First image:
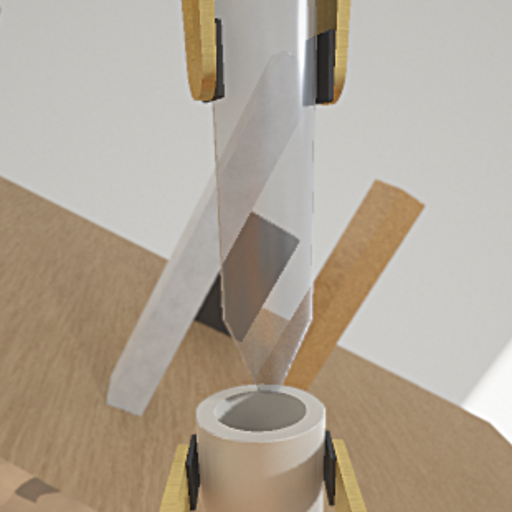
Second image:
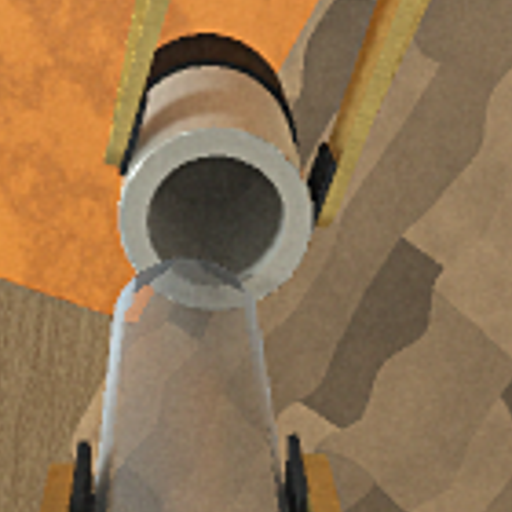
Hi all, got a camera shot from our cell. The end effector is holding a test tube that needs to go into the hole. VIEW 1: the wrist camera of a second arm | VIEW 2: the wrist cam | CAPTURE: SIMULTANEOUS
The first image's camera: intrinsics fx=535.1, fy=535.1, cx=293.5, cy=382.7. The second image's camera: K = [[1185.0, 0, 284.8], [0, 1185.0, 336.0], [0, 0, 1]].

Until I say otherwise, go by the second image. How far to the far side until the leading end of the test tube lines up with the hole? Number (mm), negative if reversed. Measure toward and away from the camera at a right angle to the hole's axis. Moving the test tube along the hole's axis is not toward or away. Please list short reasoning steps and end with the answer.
The second image: leading end at [185, 274], hole at [216, 222]
The first image: leading end at [269, 389], hole at [260, 409]
Let g be the gap along the axis, d the offset away from the second image's camera, and s the offset to the right in the second image
s ≈ -6.7 mm
In the second image it looks 9.4 mm out along the axis: 0.35 g + 0.94 d + 0.04 s = 9.4
In the first image it looks 6.0 mm out along the axis: 0.9 g + 0.41 d - 0.15 s = 6.0
Solving: g = 1.0 mm, d = 9.9 mm
Answer: -9.9
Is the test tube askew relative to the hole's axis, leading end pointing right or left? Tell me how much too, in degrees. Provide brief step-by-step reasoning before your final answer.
Leading end at [185, 274]
50 mm back along its center line: [188, 397]
If it were straight, that would be at [188, 397]
The difference has a component of 0.0 px right
At about 6.35 px/mm, that's 0.0 / 6.35 = 0.0 mm
Its back end leans asin(0.0 / 50) = 0° that way
Answer: 0 deg
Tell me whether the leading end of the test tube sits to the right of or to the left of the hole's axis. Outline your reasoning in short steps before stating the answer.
Leading end at [185, 274], hole at [216, 222]
Gap along the axis ≈ 1.0 mm
Pushed straight in, it lands at [185, 272]
Its miss has a component of 34.3 px left
Scale that way ≈ 5.14 px/mm
Offset = 34.3 / 5.14 = 6.7 mm
Answer: Left
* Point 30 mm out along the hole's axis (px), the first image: [258, 309]
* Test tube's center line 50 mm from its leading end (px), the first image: [266, 222]
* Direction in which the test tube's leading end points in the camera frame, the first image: [0.00, 0.92, 0.40]
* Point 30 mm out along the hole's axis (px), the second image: [222, 284]
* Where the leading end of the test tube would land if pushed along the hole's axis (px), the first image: [269, 392]
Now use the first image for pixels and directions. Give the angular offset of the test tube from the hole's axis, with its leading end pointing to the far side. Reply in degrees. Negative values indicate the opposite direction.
0
